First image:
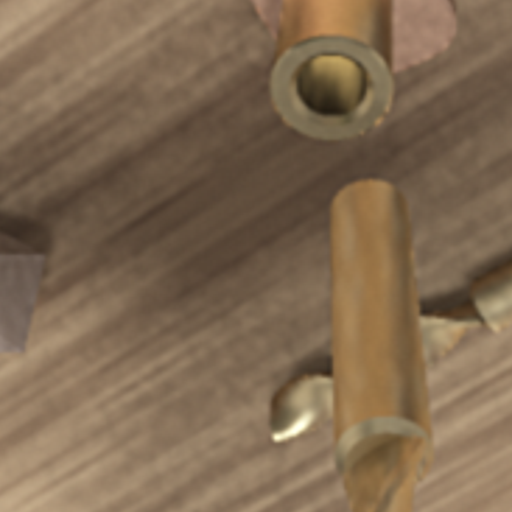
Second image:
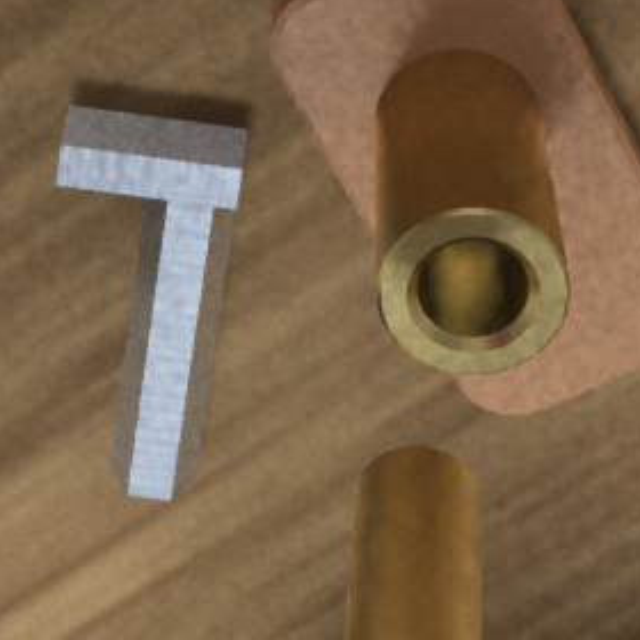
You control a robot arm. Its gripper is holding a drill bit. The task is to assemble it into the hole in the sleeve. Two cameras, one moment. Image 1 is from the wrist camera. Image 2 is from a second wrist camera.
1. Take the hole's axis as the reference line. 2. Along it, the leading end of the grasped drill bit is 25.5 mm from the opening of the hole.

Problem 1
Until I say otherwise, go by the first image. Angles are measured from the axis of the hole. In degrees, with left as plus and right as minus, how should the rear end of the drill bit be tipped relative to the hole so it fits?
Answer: +3°

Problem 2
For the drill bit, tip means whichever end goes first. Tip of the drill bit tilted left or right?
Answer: Left
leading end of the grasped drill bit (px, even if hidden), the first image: (369, 207)
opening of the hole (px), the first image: (331, 90)
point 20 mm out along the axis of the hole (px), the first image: (324, 181)
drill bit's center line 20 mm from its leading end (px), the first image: (376, 331)
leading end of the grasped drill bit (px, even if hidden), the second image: (418, 490)
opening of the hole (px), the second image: (473, 295)
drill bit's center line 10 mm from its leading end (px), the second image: (415, 581)
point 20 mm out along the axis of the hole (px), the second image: (487, 439)
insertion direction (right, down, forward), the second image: [0.01, -0.33, 0.94]
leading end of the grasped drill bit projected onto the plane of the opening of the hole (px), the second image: (409, 299)
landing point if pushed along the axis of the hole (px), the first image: (371, 87)

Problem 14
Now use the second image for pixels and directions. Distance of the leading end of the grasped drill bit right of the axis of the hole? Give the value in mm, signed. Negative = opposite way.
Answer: -6

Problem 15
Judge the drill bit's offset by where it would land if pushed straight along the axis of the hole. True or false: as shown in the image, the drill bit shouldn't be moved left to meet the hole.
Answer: True
